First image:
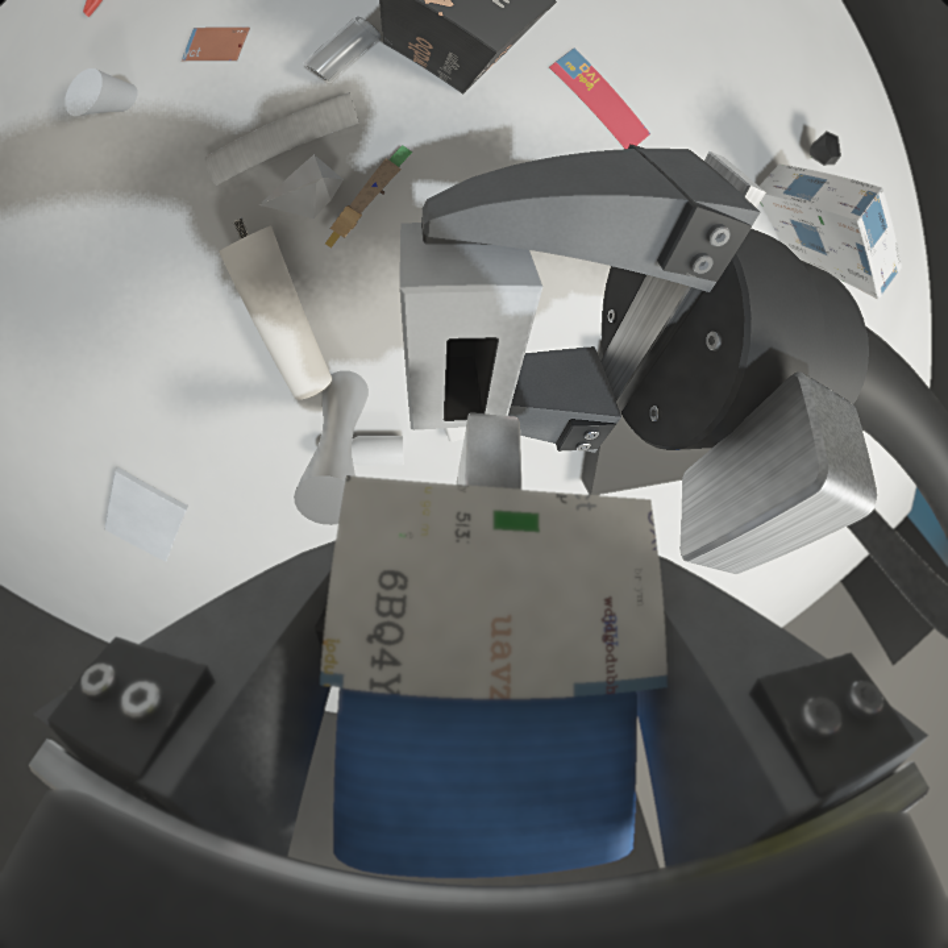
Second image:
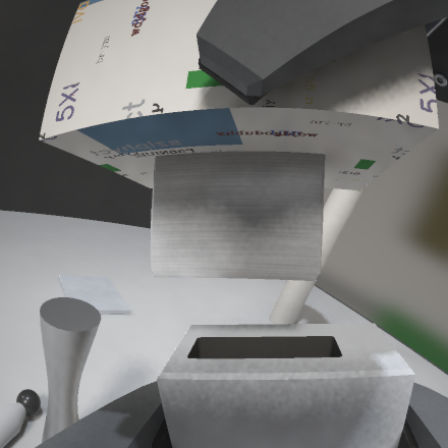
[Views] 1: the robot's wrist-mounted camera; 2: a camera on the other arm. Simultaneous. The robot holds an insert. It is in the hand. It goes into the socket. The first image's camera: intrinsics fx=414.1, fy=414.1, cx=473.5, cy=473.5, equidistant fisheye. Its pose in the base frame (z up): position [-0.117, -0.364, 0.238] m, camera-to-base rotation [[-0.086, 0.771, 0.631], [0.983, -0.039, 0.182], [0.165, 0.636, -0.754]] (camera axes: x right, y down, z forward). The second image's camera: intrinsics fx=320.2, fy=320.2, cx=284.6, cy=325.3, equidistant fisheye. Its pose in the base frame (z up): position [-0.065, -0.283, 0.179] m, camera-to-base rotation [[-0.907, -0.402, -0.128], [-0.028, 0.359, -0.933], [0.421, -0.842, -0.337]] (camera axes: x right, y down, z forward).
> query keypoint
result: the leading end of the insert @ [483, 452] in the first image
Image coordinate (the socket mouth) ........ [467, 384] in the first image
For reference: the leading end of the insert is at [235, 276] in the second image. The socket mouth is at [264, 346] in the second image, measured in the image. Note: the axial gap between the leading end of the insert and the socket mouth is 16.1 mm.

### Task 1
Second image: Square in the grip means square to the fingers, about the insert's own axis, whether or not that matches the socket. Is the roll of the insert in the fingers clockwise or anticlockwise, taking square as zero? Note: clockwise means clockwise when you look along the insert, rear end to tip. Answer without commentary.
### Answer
clockwise

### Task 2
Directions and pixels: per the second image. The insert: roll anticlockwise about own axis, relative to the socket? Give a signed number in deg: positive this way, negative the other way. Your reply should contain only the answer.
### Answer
-2

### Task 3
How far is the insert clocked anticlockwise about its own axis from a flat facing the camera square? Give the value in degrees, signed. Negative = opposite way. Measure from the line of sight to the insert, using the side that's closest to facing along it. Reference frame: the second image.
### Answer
-8

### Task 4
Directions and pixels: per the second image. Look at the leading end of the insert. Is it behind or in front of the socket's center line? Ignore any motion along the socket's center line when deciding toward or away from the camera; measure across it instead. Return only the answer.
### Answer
in front

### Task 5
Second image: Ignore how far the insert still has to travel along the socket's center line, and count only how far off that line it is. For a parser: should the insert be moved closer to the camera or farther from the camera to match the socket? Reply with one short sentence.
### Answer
It should be moved farther from the camera.

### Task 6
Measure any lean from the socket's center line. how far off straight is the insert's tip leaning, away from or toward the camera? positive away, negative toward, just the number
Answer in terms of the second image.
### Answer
-8°

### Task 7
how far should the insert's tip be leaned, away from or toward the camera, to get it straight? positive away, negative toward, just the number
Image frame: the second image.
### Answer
+8°

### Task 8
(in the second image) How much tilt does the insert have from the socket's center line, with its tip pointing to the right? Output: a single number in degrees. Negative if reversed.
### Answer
-3

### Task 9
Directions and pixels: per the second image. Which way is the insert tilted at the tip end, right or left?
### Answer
Left
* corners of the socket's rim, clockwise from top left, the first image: [446, 338], [499, 337], [483, 419], [443, 421]
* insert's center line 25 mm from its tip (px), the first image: [481, 556]
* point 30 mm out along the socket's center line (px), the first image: [483, 499]
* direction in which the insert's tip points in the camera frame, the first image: [0.03, -0.88, 0.47]
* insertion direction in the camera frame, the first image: [-0.11, -0.90, 0.42]
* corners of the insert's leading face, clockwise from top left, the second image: [153, 277], [171, 274], [311, 277], [316, 281]
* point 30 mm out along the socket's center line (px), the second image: [262, 204]
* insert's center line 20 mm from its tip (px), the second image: [239, 175]
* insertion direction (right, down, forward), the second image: [0.00, 0.93, 0.36]
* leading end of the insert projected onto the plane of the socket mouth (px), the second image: [239, 351]
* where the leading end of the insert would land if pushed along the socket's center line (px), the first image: [475, 396]

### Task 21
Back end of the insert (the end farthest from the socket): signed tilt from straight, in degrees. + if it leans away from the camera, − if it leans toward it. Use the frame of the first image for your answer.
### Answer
-4°

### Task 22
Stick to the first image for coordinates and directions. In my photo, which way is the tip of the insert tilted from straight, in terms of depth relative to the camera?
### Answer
Away from the camera
